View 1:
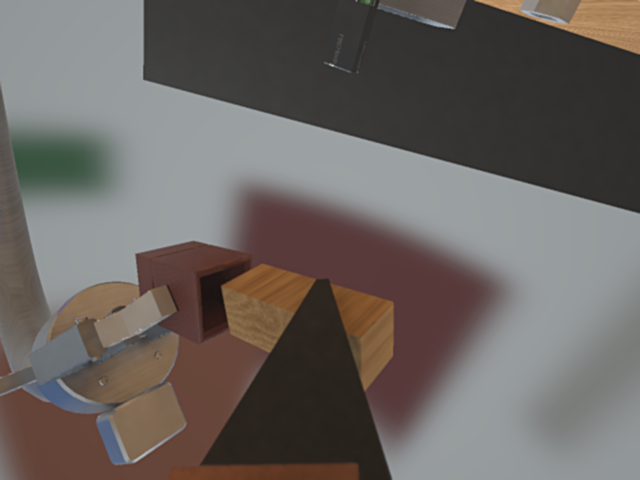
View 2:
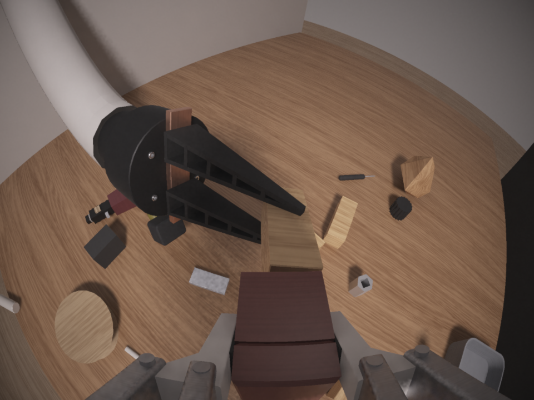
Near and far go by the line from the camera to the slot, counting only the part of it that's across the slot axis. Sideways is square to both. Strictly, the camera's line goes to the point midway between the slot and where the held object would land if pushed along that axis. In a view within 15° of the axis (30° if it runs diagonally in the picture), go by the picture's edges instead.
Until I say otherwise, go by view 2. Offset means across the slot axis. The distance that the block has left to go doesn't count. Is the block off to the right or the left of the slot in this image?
The right

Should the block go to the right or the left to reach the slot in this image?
The left

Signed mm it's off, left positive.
-5 mm
